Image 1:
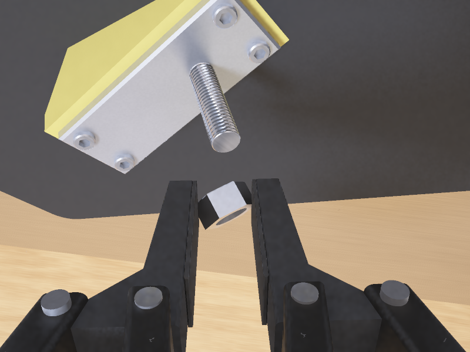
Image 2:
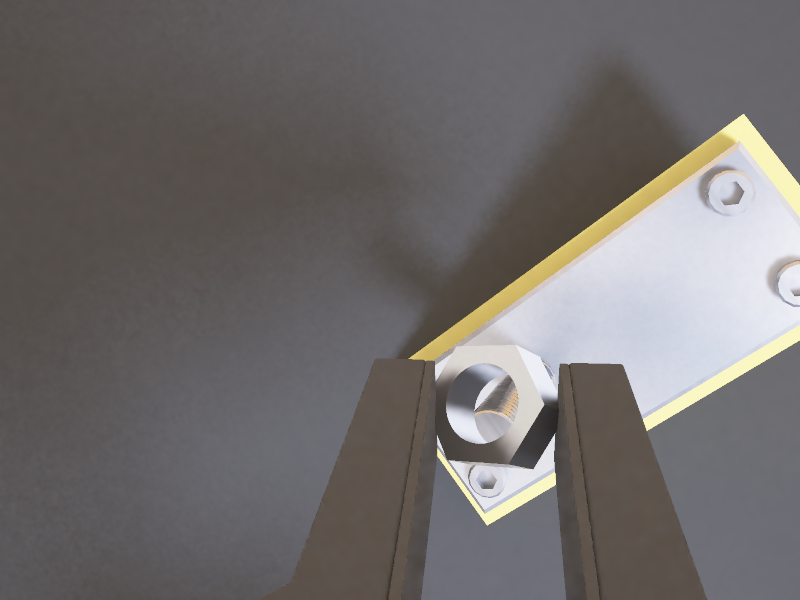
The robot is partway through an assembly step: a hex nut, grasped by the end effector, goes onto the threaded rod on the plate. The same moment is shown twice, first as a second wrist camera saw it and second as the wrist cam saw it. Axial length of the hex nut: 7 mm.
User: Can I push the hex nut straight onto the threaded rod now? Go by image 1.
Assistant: Not yet. Tilt the hex nut's tail end 10° to the left and 26° nearer to the camera, pivoting on its leading end. Shift the hex nut 0.6 cm to the right and 0.6 cm nearer to the camera. Then push it straight on.
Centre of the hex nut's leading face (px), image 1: (219, 193)
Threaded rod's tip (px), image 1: (226, 142)
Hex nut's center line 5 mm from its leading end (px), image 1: (228, 210)
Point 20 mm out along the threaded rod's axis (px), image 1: (247, 201)
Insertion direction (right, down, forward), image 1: [-0.25, -0.74, 0.63]
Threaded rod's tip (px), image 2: (489, 438)
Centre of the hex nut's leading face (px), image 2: (508, 411)
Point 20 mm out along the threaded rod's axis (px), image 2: (446, 498)
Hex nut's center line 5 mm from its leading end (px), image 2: (488, 405)
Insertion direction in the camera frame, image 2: [0.34, -0.16, 0.92]
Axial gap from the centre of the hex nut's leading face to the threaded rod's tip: 1.0 cm
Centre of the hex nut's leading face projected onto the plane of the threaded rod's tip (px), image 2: (525, 388)
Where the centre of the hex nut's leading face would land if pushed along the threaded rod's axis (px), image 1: (210, 164)
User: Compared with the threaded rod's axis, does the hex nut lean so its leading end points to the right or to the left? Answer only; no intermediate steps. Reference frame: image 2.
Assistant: Right
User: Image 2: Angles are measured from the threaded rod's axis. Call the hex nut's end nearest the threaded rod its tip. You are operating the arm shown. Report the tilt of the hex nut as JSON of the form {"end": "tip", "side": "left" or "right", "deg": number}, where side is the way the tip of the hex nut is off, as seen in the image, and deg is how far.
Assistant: {"end": "tip", "side": "right", "deg": 15}
